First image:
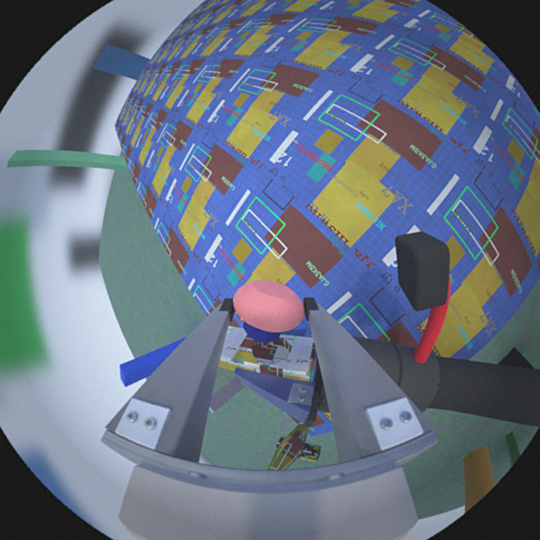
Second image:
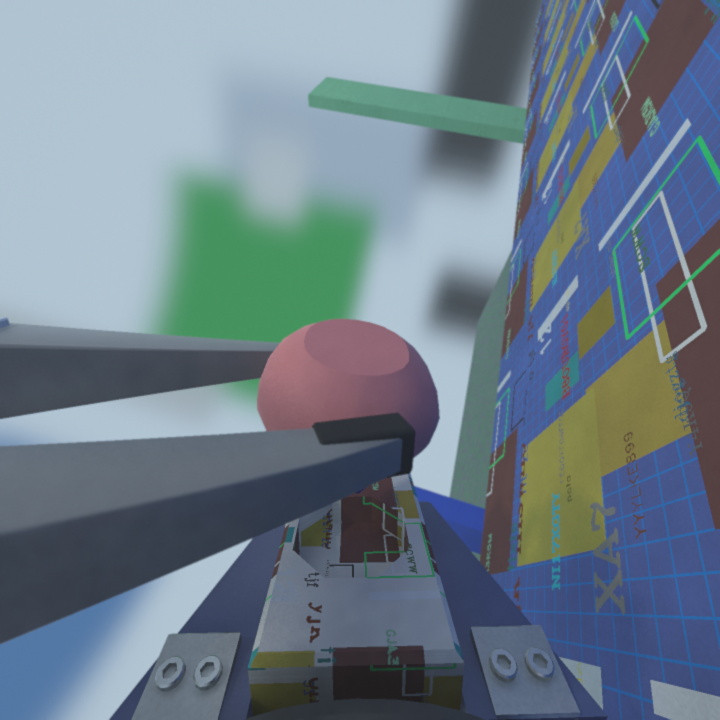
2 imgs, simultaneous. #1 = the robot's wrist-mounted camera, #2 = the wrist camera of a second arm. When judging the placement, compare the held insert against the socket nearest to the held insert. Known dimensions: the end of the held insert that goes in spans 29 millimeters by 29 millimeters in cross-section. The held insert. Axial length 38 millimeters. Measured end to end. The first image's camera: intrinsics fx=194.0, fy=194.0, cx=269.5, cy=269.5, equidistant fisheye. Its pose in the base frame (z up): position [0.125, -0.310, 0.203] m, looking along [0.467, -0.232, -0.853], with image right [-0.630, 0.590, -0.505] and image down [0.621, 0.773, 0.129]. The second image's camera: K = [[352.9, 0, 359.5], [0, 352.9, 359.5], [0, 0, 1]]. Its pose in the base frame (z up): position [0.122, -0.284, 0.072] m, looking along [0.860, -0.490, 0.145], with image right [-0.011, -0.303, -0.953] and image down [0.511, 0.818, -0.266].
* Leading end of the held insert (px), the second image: [339, 454]

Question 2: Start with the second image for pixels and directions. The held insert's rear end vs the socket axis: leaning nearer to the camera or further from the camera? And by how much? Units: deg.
Nearer, 15°

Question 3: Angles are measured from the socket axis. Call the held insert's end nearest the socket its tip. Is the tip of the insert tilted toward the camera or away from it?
away
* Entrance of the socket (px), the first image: [271, 349]
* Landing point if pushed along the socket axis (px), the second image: [340, 519]
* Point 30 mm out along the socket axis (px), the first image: [269, 322]
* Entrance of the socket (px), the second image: [351, 531]
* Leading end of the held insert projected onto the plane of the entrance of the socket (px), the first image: [264, 351]
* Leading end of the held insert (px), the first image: [262, 331]
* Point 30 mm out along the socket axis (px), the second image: [350, 440]

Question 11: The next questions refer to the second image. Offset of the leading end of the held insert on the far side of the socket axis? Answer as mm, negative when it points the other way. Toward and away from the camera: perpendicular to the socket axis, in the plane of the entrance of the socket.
5.3

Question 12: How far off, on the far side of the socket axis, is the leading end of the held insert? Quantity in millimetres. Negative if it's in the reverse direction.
5.3

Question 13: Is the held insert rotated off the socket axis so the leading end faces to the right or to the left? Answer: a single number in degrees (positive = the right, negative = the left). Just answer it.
-8
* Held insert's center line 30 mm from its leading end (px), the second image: [352, 370]
